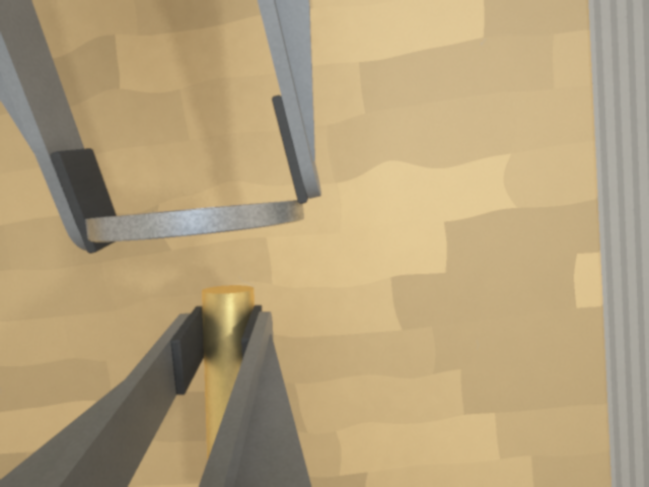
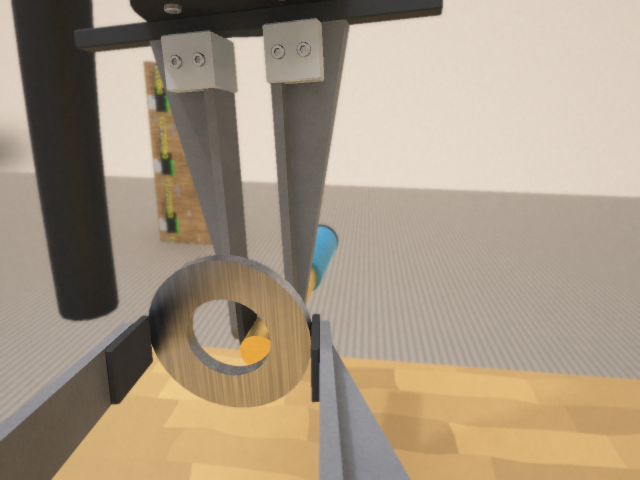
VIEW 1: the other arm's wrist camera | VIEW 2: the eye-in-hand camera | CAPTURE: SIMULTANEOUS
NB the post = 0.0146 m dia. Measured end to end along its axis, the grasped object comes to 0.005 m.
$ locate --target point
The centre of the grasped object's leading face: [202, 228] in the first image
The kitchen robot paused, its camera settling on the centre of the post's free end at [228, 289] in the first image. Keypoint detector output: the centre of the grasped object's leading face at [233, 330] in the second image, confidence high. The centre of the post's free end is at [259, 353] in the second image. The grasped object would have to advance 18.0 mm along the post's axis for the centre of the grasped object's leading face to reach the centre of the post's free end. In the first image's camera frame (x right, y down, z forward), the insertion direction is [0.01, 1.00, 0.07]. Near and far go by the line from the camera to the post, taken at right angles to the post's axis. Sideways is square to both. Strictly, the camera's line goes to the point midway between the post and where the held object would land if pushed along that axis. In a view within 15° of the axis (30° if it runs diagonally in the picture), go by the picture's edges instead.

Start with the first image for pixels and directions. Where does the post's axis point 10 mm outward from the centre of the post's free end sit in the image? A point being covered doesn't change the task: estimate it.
[227, 254]
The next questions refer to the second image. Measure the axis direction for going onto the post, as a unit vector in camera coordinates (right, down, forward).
[0.21, -0.38, 0.90]
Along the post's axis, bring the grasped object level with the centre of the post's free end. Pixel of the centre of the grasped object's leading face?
[254, 299]
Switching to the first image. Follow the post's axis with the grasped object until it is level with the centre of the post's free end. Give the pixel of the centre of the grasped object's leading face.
[205, 304]
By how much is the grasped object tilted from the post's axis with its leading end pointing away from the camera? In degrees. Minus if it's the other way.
+1
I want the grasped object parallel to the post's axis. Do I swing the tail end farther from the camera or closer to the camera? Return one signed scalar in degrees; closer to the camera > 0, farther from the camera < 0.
-1
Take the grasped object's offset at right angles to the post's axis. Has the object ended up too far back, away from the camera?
No
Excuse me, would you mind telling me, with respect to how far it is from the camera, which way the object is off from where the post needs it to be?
Too near the camera
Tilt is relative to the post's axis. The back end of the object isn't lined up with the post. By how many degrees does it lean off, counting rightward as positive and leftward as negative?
-5°
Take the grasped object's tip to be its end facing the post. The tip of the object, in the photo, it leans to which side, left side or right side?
right
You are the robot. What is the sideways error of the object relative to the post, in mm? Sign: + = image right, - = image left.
-5.9 mm
